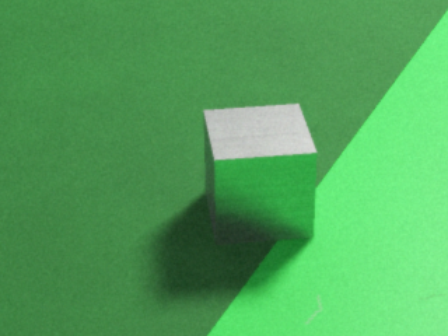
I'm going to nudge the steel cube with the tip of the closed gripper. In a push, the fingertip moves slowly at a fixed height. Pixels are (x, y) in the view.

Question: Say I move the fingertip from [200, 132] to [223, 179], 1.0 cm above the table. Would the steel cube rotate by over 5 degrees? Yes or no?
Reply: Yes
